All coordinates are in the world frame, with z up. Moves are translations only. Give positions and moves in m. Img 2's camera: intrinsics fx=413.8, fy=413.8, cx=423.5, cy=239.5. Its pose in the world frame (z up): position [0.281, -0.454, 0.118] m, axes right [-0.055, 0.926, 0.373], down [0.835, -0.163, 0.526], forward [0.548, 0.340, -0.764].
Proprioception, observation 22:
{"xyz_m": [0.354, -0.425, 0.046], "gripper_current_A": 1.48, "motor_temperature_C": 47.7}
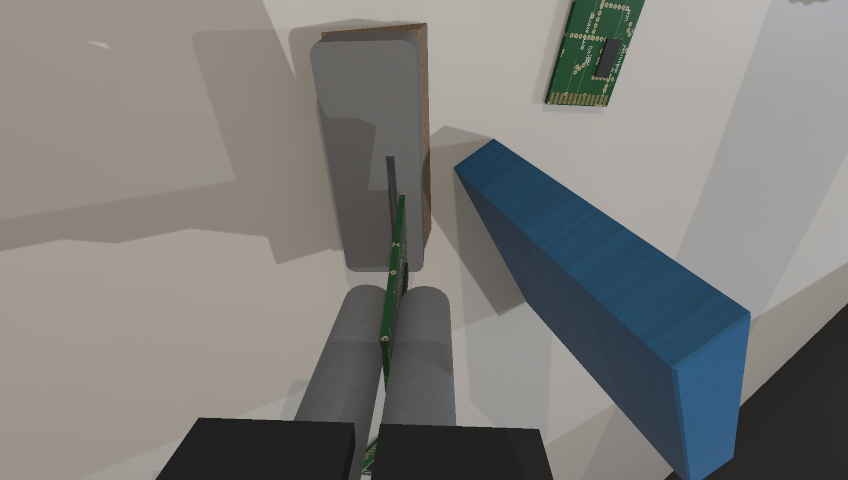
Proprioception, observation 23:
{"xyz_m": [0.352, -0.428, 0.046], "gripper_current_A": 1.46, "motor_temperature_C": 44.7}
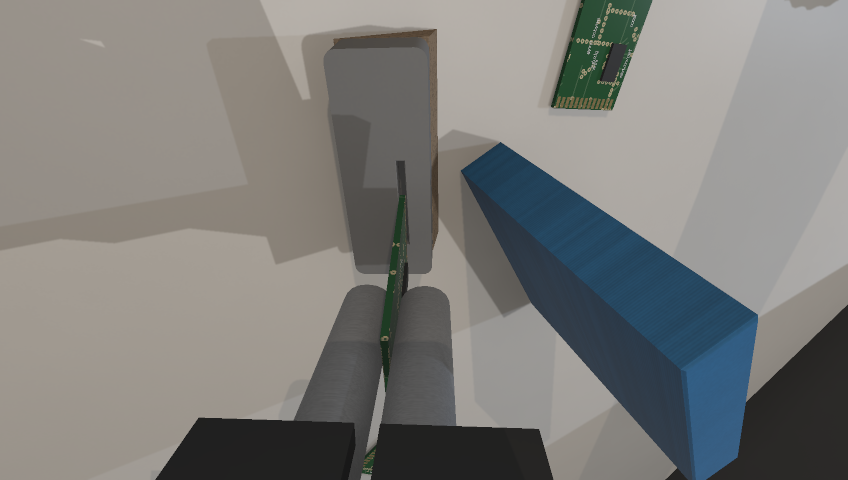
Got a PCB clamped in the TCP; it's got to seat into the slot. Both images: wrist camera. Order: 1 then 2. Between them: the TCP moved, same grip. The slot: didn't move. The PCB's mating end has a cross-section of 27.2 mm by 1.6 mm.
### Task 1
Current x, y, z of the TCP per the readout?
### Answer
[0.352, -0.428, 0.046]
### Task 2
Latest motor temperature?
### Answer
44.7 C
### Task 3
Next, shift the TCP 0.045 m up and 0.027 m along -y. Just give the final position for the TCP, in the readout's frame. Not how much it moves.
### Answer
[0.352, -0.455, 0.091]
